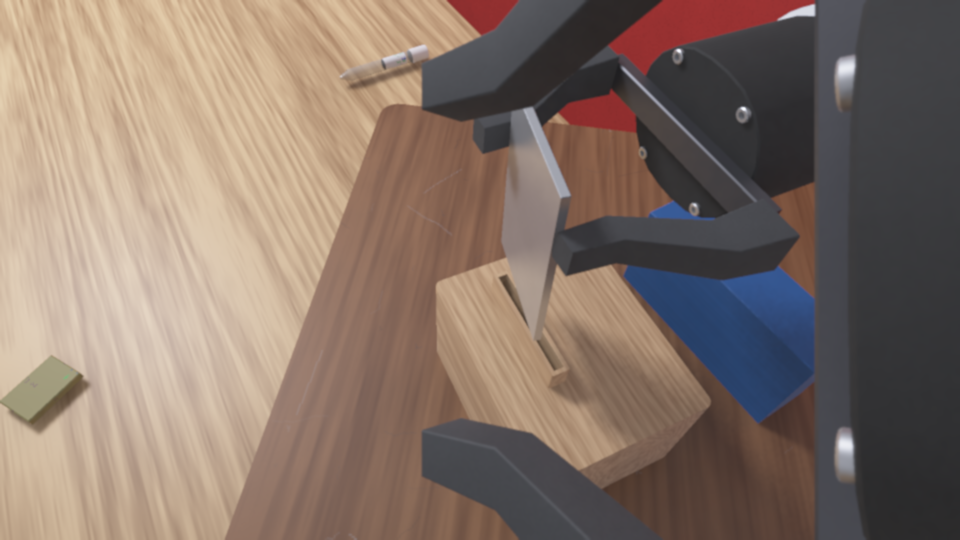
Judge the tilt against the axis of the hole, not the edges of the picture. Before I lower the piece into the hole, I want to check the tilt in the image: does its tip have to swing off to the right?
No

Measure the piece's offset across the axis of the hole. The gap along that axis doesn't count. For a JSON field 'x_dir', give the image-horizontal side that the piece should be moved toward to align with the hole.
right

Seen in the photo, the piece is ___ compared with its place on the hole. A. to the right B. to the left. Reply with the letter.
B

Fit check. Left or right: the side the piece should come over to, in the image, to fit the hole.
Right

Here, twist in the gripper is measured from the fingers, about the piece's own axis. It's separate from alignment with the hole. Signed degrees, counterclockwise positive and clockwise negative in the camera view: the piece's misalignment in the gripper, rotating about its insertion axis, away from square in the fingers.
-12°

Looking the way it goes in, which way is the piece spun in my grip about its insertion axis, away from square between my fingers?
Clockwise

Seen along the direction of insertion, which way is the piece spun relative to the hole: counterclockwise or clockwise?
It's spun clockwise.

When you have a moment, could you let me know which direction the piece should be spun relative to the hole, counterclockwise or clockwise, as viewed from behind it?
Counterclockwise

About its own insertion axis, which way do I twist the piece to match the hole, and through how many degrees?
Counterclockwise, through 12 degrees.

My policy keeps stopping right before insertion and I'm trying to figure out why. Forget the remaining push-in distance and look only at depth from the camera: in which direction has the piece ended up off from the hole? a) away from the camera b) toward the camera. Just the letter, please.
a

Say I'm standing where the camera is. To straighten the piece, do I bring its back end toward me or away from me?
Away
